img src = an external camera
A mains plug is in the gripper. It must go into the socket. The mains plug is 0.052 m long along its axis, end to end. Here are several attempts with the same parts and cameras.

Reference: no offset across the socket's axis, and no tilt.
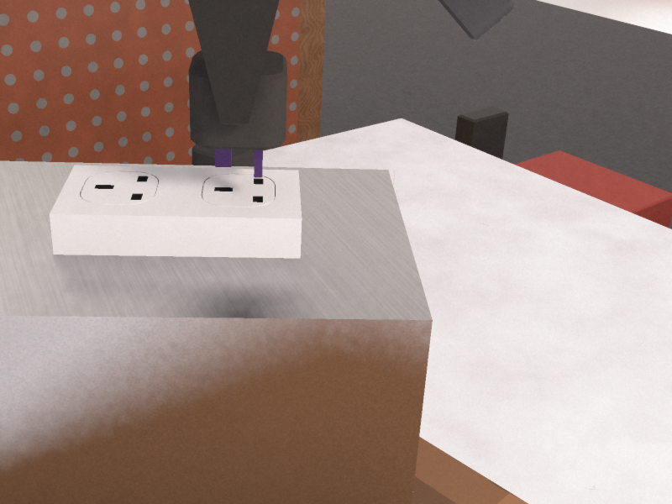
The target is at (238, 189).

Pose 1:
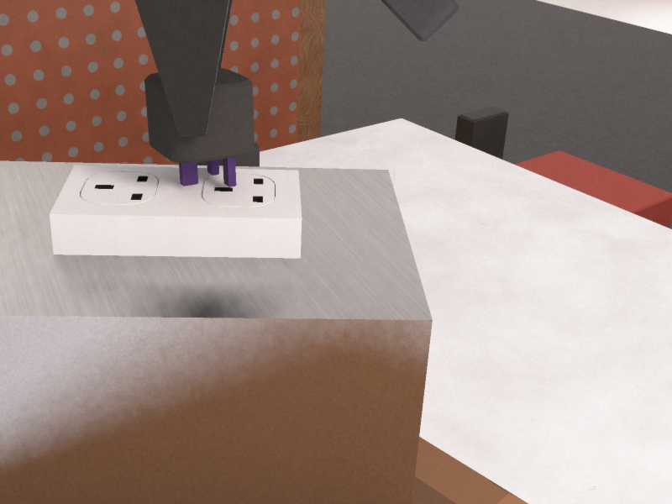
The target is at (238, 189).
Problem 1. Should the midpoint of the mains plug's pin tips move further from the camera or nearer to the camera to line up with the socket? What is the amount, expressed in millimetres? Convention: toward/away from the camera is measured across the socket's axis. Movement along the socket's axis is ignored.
Nearer, 6 mm
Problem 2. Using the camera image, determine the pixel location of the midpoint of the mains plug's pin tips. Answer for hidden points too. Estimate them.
(203, 182)
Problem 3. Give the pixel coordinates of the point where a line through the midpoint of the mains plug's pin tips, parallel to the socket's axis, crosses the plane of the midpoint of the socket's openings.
(203, 185)

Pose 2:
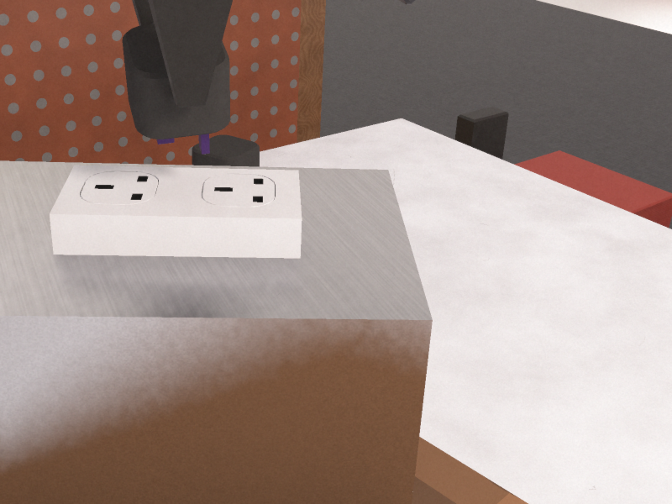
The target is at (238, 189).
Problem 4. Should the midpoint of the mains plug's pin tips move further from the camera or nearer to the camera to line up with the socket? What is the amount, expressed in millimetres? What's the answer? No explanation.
Nearer, 11 mm
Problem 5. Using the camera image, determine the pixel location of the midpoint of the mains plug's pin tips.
(180, 139)
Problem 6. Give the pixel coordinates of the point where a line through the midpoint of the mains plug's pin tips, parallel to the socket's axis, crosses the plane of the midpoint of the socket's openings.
(182, 181)

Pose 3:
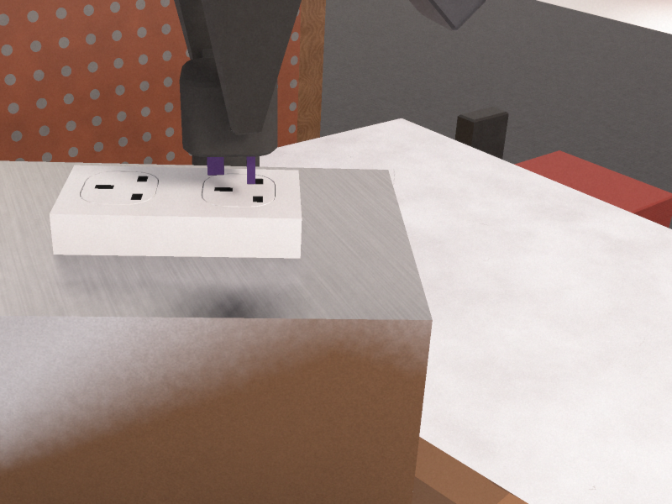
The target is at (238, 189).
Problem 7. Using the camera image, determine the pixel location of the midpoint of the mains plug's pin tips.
(231, 174)
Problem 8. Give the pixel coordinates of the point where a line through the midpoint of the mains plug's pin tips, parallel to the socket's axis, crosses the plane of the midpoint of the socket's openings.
(231, 189)

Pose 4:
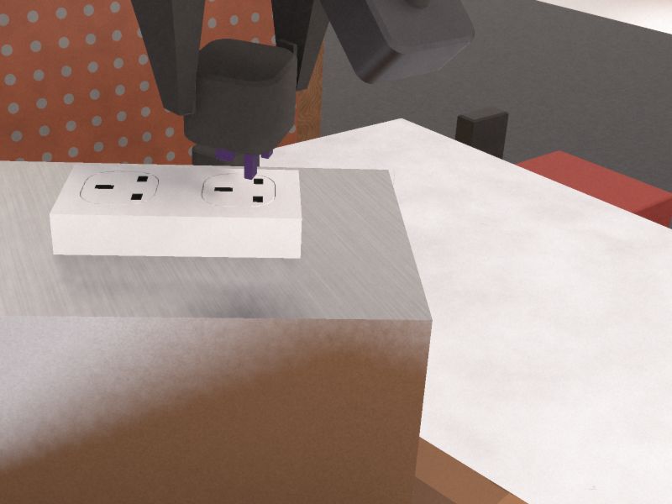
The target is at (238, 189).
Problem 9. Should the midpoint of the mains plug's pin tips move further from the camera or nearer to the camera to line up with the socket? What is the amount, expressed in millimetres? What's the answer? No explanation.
Further, 9 mm
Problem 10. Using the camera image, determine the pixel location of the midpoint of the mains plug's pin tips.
(240, 162)
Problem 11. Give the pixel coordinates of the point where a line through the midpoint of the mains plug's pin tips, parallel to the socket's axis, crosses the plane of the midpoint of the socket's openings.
(240, 197)
